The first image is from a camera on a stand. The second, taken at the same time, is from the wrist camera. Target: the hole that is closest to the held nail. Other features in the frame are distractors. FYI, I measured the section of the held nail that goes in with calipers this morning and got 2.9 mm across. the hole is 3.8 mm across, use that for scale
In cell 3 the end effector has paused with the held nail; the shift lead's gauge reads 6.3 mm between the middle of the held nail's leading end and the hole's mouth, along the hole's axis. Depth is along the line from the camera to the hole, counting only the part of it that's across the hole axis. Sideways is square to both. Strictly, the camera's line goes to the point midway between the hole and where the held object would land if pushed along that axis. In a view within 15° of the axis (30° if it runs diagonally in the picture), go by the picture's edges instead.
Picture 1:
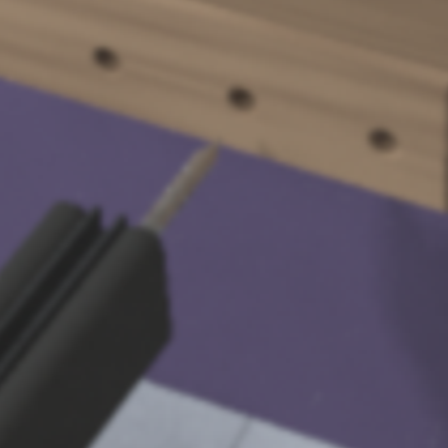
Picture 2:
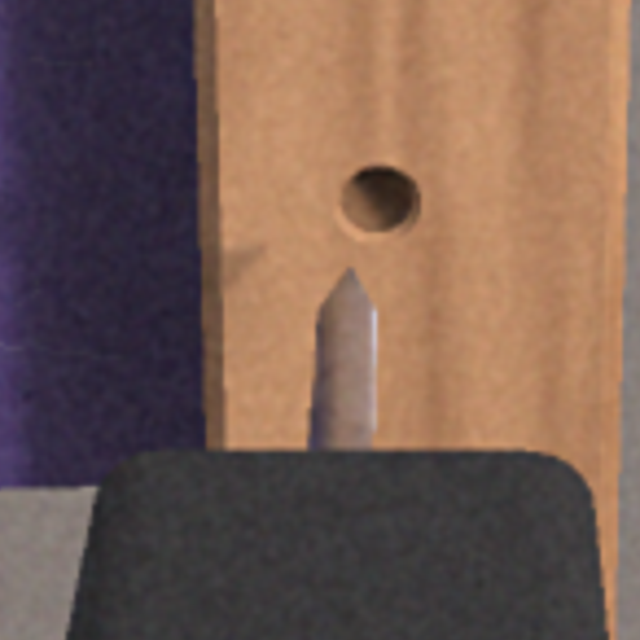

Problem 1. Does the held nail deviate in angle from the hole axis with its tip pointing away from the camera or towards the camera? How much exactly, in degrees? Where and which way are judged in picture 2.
2° away
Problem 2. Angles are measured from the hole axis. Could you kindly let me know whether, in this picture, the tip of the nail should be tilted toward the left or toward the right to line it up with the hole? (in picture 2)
The tip should be tilted toward the left.
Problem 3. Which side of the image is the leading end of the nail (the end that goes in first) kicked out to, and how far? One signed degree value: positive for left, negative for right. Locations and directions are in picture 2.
-2°
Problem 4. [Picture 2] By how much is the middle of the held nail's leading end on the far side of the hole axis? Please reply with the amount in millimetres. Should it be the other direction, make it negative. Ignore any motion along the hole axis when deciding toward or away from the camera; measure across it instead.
0
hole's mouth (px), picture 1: (242, 102)
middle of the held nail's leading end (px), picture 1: (220, 140)
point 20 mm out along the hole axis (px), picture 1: (168, 195)
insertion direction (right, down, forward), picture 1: [0.48, -0.64, 0.60]
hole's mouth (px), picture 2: (377, 204)
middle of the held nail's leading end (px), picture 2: (349, 271)
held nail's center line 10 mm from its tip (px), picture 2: (343, 384)
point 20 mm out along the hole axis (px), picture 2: (388, 435)
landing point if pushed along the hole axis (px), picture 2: (348, 205)
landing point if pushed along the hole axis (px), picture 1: (242, 111)
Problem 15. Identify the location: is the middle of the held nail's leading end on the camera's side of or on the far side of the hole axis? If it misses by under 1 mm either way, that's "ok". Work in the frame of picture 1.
far side
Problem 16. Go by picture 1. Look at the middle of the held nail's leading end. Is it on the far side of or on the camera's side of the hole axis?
far side
